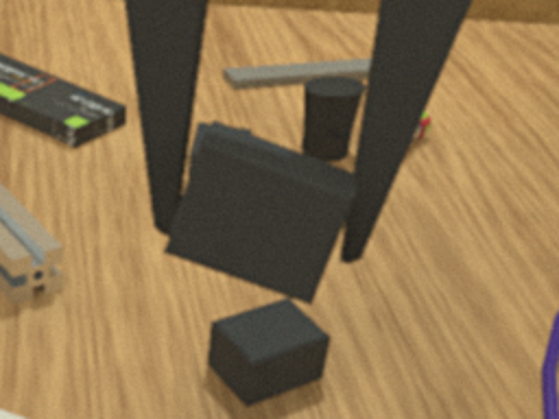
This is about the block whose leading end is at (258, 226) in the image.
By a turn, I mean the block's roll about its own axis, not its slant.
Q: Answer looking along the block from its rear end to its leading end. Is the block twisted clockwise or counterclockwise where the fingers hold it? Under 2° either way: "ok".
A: Counterclockwise
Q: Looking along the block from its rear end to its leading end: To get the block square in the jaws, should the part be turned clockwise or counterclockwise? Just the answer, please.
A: Clockwise
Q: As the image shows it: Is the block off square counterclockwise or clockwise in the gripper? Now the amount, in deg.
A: Clockwise, 12°
